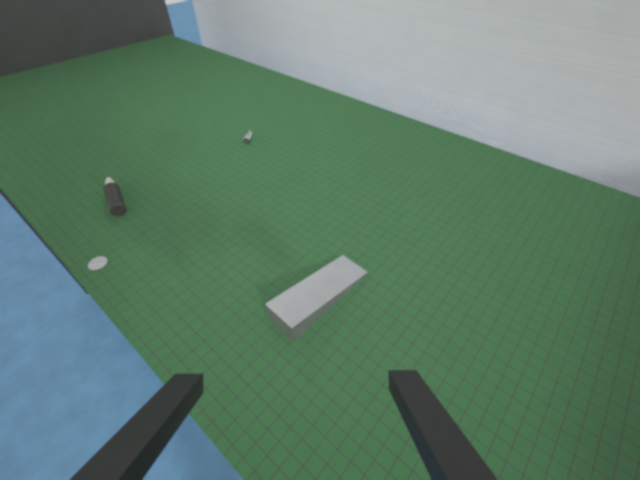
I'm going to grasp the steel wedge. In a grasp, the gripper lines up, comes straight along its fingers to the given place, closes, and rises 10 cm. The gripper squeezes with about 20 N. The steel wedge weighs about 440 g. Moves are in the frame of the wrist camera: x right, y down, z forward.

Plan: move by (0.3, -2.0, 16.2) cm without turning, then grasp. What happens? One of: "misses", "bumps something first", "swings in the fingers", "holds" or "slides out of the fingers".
slides out of the fingers

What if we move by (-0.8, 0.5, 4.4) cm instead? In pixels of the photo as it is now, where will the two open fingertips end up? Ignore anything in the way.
(215, 359) and (361, 357)

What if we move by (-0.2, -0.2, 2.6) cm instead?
(216, 360) and (376, 358)
